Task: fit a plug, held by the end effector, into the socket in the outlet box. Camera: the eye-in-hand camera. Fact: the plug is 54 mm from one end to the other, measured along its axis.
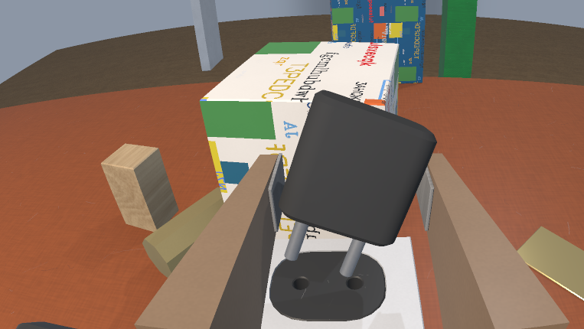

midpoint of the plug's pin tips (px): (317, 266)
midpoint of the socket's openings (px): (327, 283)
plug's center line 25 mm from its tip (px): (343, 199)
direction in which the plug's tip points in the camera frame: [-0.34, 0.90, 0.28]
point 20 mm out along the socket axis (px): (323, 242)
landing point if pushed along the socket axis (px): (320, 287)
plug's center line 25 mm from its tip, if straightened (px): (311, 207)
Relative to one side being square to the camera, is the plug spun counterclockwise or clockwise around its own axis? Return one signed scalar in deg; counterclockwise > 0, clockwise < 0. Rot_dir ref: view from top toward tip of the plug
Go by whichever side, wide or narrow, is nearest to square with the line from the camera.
9.0
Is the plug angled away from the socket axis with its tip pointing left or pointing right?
left
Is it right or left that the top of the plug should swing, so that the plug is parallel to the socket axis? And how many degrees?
left, 23.6°
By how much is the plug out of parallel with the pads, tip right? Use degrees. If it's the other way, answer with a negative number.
-20.2
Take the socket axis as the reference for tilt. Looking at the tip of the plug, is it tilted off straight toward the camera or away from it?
Toward
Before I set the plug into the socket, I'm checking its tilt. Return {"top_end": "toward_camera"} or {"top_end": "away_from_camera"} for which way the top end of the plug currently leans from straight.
{"top_end": "away_from_camera"}
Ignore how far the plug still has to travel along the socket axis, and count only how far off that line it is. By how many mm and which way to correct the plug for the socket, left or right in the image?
3 mm right
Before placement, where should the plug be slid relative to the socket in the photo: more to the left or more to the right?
It should be slid more to the right.
